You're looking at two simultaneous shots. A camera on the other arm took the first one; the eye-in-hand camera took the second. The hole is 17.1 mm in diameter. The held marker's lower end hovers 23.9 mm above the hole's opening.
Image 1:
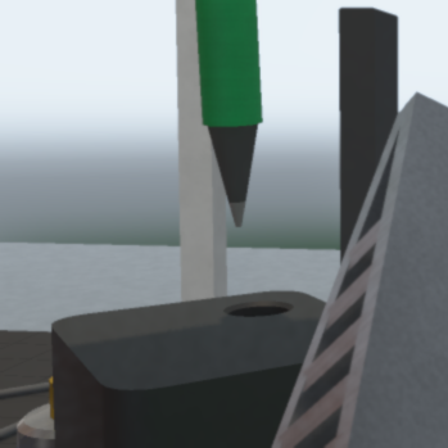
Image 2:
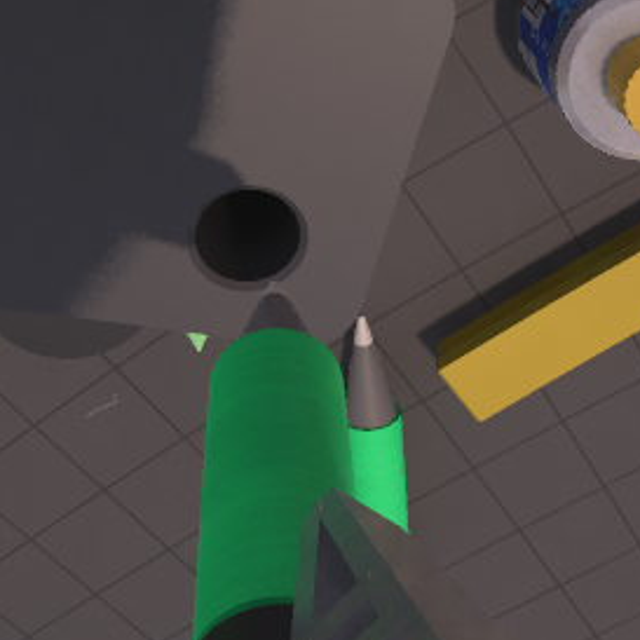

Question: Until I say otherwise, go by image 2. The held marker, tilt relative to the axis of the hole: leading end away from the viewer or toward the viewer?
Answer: Away
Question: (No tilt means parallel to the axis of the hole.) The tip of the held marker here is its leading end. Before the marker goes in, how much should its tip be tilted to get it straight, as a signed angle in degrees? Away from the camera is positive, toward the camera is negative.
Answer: -4°
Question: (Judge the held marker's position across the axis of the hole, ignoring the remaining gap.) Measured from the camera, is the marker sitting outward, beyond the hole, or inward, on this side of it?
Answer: Inward
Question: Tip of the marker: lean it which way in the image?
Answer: Left
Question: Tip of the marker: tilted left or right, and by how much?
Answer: Right by 2°
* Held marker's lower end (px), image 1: (238, 226)
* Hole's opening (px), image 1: (258, 308)
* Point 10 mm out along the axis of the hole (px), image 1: (258, 274)
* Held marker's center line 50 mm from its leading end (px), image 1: (228, 50)
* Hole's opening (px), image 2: (247, 239)
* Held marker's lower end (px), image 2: (274, 286)
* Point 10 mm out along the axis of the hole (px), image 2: (249, 267)
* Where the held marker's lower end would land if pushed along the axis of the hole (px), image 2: (267, 216)
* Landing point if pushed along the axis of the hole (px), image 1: (239, 309)
